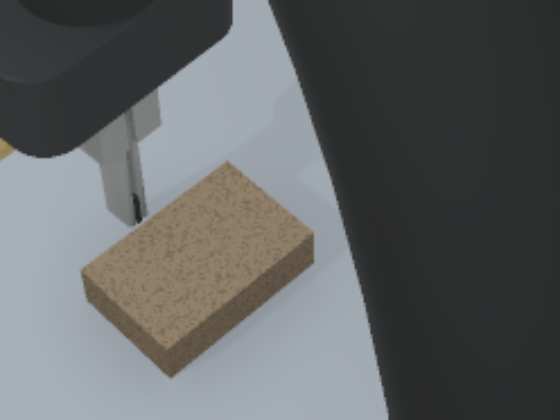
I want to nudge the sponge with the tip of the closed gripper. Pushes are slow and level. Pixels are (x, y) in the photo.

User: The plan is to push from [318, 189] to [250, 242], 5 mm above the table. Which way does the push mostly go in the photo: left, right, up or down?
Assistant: left

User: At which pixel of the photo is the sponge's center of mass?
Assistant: [199, 266]

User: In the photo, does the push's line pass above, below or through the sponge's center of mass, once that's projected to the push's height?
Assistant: Through it

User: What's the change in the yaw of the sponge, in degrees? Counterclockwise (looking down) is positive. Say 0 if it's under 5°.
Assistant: 0
